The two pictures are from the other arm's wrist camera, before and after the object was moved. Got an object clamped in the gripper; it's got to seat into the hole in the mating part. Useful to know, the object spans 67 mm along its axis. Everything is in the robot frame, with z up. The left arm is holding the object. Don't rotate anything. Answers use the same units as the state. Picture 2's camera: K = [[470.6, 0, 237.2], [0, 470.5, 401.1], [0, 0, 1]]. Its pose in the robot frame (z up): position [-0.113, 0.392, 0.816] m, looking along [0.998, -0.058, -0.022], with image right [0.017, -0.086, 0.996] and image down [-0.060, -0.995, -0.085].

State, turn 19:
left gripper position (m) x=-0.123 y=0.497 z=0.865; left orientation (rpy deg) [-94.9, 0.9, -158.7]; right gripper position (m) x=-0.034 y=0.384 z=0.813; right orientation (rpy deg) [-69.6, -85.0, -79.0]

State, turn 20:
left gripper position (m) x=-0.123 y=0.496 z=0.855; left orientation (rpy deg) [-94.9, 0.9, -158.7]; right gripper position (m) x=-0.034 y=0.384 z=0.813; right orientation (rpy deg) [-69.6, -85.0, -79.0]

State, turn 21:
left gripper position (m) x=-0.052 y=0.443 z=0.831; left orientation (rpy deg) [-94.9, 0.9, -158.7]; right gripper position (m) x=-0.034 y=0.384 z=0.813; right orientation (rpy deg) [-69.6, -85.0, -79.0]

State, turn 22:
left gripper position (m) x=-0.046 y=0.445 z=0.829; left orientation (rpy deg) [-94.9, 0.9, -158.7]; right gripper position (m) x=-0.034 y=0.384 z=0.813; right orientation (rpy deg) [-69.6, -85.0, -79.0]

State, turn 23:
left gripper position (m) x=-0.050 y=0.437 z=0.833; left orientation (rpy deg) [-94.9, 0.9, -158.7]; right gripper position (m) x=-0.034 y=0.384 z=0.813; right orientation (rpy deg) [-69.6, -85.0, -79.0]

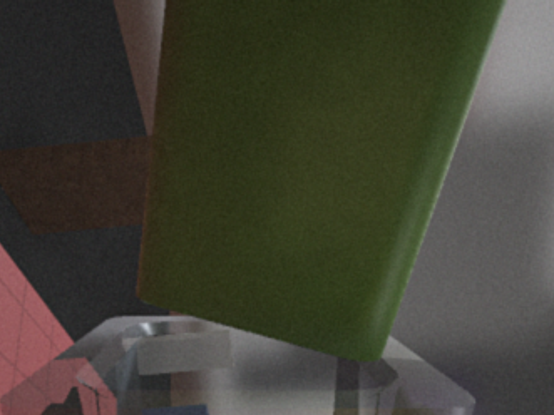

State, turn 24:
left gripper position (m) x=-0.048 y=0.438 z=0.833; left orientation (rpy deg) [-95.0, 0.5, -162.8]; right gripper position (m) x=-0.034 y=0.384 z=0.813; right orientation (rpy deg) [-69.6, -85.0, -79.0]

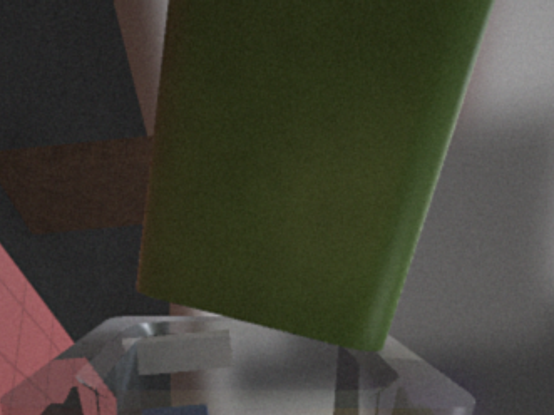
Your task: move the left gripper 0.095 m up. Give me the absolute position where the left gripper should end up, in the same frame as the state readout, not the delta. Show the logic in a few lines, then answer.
Now at x=-0.048 y=0.438 z=0.833
Move by x=0.000 y=0.000 z=0.095
x: -0.048 + 0.000 = -0.048
y: 0.438 + 0.000 = 0.438
z: 0.833 + 0.095 = 0.928
So: x=-0.048 y=0.438 z=0.928
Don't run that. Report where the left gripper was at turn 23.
x=-0.050 y=0.437 z=0.833
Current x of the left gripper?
-0.048 m
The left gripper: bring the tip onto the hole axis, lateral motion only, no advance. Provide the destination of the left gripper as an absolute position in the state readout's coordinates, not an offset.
x=-0.055 y=0.436 z=0.827
